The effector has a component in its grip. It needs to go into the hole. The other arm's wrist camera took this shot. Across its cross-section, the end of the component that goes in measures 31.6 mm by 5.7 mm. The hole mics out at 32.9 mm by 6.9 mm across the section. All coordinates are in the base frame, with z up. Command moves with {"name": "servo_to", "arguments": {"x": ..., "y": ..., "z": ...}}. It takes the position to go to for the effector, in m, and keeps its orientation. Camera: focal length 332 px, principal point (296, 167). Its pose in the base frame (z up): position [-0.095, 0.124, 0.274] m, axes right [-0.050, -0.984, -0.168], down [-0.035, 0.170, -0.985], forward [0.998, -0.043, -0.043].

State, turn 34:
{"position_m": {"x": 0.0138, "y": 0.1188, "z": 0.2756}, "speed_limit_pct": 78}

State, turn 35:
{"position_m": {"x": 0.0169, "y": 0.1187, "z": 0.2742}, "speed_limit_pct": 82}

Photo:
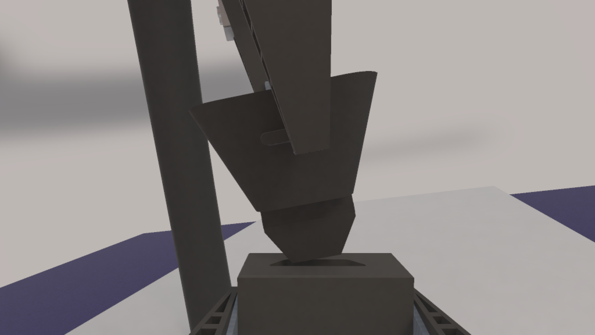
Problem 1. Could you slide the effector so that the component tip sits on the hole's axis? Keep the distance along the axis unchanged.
{"name": "servo_to", "arguments": {"x": 0.0167, "y": 0.1185, "z": 0.2742}}
